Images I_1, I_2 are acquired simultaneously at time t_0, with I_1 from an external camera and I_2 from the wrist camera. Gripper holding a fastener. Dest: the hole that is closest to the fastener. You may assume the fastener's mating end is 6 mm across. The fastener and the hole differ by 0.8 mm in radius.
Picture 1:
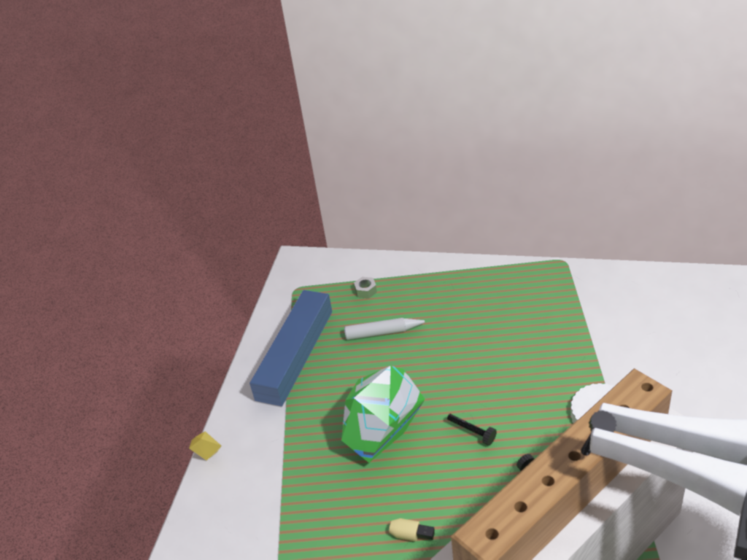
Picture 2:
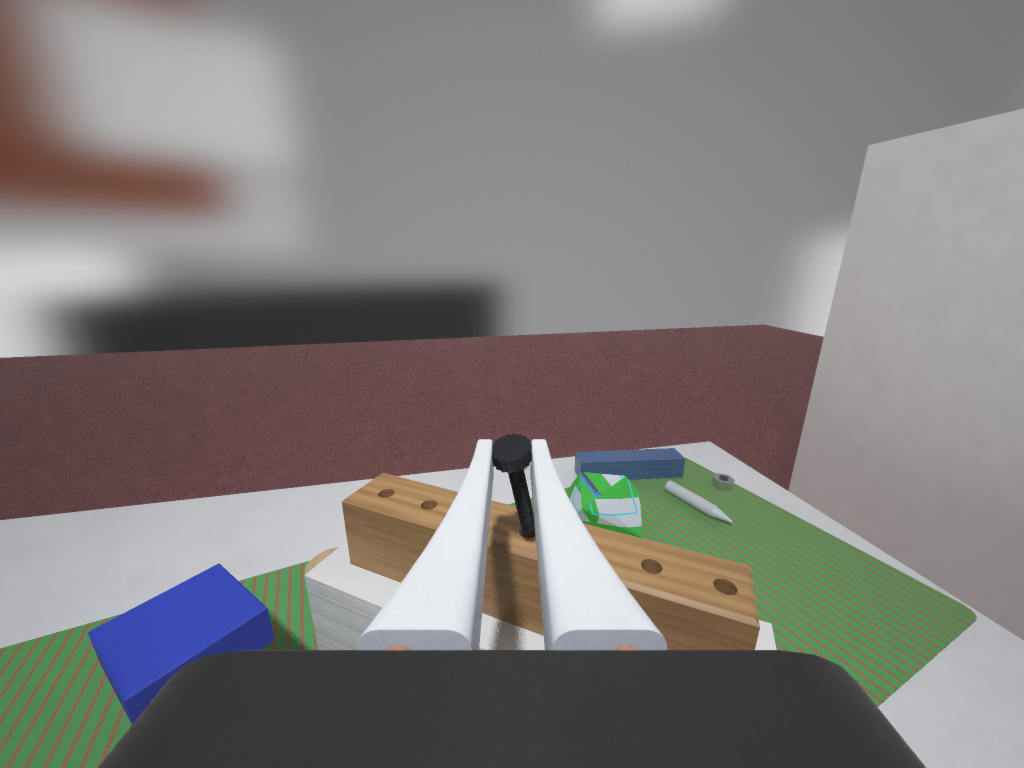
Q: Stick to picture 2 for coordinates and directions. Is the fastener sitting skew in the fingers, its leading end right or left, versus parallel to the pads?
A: Right
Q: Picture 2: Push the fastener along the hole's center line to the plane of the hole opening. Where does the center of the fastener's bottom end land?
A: (528, 542)
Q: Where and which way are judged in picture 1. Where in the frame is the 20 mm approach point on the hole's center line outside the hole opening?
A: (575, 434)
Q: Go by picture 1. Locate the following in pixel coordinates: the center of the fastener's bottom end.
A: (585, 451)
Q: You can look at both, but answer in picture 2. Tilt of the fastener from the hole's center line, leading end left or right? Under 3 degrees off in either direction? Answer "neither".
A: Right
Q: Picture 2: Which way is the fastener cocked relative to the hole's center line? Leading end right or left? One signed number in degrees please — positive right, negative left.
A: 9
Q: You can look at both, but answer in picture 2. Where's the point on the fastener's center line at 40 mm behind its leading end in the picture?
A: (511, 450)
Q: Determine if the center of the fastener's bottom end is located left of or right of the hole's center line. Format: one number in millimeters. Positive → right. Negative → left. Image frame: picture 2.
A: 0.2
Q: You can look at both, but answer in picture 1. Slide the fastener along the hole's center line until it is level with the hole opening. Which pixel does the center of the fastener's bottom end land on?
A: (584, 458)
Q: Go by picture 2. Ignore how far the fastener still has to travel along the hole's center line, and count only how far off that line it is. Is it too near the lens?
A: Yes
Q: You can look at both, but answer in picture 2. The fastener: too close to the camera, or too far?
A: Too close
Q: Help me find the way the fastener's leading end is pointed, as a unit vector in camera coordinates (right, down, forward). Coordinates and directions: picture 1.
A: [-0.04, 0.55, 0.83]
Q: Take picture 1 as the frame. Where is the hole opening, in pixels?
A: (574, 456)
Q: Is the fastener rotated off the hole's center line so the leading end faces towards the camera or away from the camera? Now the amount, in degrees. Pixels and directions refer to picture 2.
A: Away, 15 degrees
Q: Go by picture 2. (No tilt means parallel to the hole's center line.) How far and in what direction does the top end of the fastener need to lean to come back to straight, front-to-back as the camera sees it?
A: 15° away from the camera
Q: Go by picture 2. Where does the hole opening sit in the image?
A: (528, 532)
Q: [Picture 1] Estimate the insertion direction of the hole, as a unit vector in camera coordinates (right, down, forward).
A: [0.11, 0.74, 0.66]
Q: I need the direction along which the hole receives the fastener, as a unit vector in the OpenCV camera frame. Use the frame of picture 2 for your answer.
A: [0.00, 0.95, 0.30]
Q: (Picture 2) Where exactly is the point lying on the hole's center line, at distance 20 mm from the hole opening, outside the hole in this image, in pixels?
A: (528, 489)
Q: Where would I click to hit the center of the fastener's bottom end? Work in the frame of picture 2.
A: (528, 527)
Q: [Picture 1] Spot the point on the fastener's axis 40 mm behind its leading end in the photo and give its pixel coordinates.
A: (603, 423)
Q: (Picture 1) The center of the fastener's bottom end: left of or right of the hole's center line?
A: Right
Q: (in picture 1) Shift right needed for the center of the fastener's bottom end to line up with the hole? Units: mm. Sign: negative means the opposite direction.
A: -6.0
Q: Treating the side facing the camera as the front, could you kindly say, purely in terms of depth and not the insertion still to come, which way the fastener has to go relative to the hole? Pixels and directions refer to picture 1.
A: Toward the back
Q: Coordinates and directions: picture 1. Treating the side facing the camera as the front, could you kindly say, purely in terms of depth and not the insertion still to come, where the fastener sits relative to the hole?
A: In front of it
